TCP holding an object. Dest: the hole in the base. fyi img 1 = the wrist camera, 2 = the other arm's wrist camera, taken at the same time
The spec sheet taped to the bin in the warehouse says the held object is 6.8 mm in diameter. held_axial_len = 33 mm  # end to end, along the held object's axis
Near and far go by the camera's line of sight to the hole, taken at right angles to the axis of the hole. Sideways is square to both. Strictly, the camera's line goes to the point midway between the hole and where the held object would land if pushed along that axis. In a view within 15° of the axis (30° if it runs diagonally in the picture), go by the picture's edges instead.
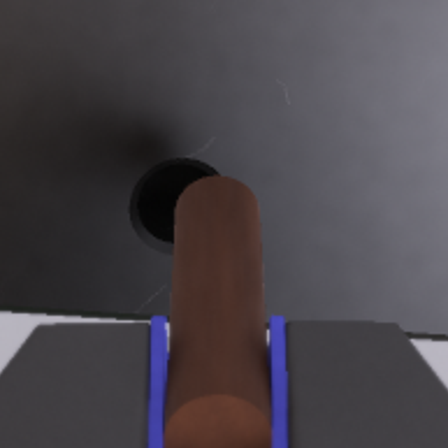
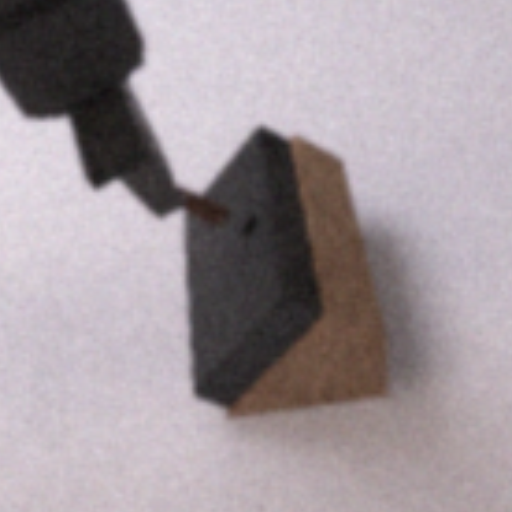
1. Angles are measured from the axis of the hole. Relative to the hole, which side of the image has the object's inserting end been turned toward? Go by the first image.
Right
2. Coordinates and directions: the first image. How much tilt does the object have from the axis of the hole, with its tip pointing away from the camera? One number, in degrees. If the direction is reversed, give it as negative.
-1
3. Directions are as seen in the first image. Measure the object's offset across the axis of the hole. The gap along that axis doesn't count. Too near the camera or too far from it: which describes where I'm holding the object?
Too near the camera.
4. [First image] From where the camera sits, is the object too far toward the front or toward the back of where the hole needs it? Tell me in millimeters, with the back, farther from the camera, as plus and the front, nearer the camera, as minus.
-2 mm
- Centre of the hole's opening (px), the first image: (180, 207)
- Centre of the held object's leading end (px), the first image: (217, 214)
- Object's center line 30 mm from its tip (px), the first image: (218, 416)
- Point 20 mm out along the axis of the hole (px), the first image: (218, 299)
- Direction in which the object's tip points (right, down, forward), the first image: [-0.02, -0.47, 0.88]
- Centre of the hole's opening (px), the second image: (249, 225)
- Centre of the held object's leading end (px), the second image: (222, 217)
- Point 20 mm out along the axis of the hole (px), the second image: (196, 200)
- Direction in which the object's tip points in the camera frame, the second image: [0.66, 0.33, 0.68]
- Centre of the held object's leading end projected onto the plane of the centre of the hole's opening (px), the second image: (244, 227)
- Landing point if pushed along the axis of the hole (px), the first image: (201, 179)
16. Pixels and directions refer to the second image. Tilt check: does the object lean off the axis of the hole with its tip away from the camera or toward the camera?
Away
